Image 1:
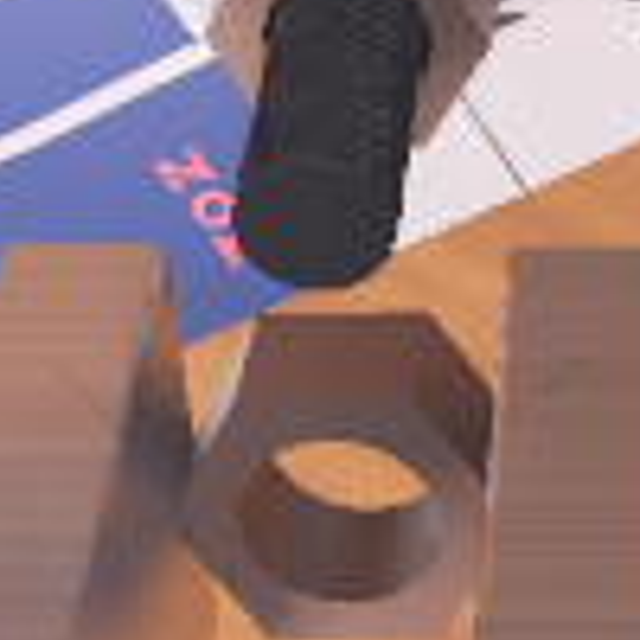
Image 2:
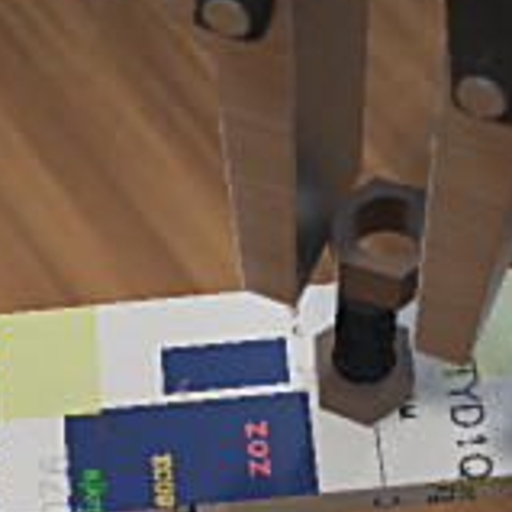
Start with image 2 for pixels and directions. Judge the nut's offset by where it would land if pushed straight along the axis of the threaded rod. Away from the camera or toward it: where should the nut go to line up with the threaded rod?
Away from it
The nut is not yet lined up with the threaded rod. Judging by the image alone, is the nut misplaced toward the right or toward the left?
Toward the right
